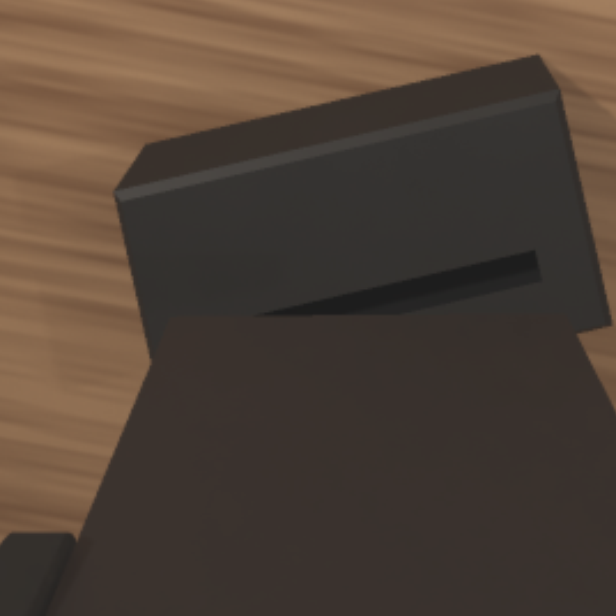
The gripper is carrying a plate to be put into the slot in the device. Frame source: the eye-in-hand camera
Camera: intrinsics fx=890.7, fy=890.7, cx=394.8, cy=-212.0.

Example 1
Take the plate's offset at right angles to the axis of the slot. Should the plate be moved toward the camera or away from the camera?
away from the camera
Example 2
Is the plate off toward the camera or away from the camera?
toward the camera
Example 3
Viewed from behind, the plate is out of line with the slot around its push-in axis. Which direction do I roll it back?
Counterclockwise
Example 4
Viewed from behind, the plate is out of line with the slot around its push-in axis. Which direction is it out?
Clockwise
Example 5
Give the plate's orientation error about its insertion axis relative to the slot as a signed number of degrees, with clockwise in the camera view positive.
14°
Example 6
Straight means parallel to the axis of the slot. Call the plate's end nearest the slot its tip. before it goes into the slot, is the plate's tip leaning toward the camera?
no
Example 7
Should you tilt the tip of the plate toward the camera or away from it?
toward
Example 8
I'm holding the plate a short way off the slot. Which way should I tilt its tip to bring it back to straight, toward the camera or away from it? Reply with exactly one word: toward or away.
toward
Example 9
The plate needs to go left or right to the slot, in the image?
Right
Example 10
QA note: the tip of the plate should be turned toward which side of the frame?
Right
